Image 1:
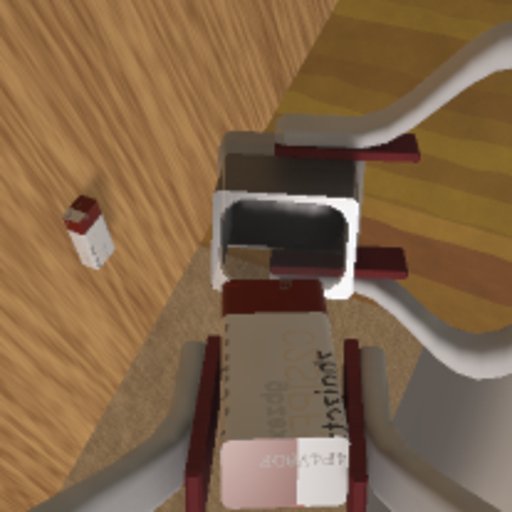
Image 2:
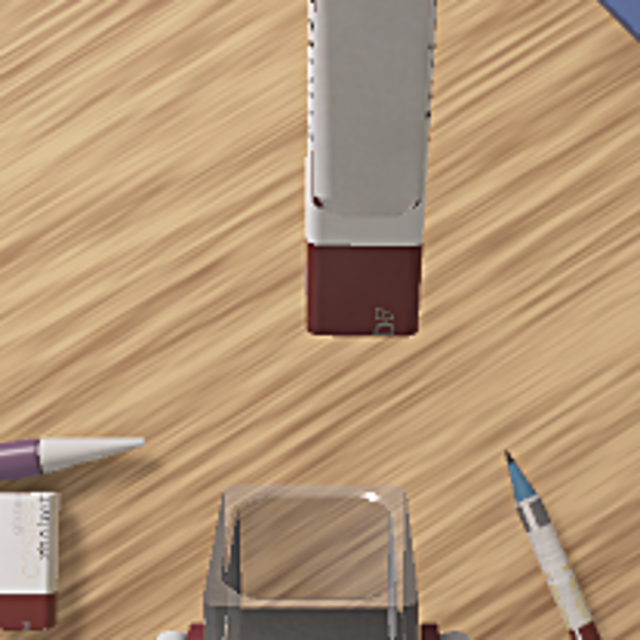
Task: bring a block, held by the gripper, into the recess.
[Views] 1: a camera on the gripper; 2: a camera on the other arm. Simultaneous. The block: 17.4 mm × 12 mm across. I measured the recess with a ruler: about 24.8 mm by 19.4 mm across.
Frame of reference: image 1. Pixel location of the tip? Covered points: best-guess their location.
(271,308)

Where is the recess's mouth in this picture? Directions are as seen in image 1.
(283,246)

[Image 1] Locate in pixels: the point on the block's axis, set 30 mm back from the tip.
(281,425)

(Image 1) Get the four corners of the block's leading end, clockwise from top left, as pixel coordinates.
(220,279), (323,277), (321,336), (221,338)

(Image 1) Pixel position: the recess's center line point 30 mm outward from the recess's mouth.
(272,335)

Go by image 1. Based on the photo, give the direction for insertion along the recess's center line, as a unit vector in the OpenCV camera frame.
[0.06, -0.41, 0.91]

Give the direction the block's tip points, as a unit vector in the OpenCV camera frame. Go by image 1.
[-0.06, -0.39, 0.92]

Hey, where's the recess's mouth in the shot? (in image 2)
(312,540)

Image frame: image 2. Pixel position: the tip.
(359,301)

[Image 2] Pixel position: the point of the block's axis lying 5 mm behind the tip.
(360,260)

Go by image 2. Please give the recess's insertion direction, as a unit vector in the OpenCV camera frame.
[0.00, 0.95, 0.33]

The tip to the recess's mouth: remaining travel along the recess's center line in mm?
29.7 mm

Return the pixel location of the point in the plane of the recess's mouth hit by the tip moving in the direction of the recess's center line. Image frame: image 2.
(357,538)

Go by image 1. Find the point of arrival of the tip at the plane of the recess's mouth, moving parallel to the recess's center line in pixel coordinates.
(282,223)

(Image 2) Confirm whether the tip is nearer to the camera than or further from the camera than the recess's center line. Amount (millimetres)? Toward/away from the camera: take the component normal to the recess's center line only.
Further, 0.3 mm

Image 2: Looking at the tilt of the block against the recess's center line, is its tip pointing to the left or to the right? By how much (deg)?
Left, 1.4°

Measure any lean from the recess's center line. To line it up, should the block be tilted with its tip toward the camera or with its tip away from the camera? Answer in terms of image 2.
Tilt it 6.8° with its tip toward the camera.

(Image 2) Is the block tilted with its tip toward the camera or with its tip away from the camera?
It's tilted 6.8° with its tip away from the camera.

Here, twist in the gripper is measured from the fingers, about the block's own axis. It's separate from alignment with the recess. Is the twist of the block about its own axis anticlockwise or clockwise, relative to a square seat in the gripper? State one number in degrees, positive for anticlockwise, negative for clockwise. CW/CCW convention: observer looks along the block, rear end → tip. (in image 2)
0.0

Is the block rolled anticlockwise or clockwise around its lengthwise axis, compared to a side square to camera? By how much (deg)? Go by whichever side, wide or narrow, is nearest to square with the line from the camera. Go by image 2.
Anticlockwise, 3.3°

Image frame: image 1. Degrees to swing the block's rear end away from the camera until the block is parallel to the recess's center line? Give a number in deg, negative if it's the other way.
+1.8
